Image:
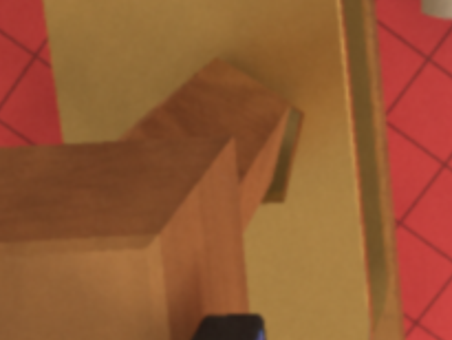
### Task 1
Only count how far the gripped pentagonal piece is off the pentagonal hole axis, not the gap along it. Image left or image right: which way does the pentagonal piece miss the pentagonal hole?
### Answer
Image left
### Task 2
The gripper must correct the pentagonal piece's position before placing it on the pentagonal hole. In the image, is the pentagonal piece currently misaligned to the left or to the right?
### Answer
To the left
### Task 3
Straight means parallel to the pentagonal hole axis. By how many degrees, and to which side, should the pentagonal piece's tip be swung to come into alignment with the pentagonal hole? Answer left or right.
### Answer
4 degrees, right
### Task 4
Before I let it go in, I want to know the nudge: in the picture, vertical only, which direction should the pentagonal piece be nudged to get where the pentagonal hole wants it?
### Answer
Down
